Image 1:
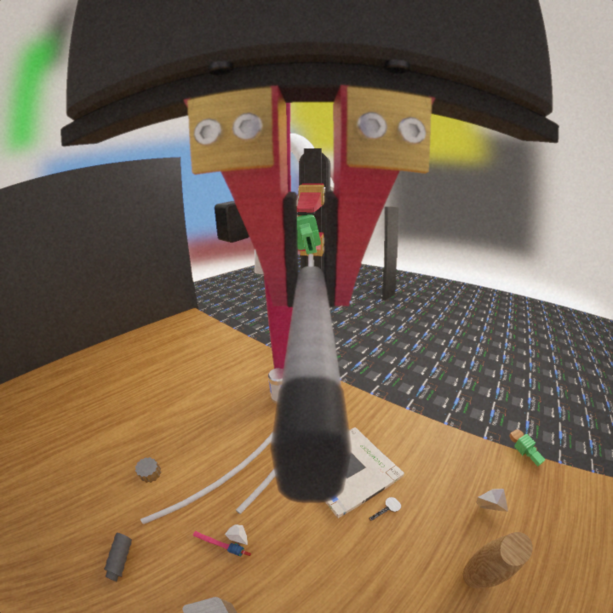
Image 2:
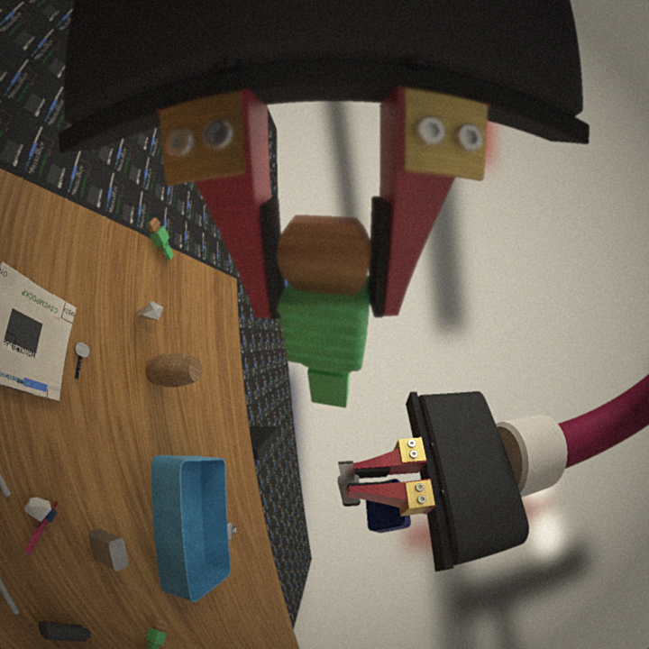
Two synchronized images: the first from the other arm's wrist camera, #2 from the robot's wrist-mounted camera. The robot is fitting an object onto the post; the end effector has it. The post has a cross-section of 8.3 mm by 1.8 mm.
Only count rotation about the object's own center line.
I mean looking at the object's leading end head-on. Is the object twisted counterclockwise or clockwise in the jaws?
counterclockwise

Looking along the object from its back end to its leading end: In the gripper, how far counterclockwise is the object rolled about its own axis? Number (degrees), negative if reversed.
-13

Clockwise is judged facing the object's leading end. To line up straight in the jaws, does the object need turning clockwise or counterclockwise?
clockwise

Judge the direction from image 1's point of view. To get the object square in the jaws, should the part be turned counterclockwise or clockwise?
clockwise
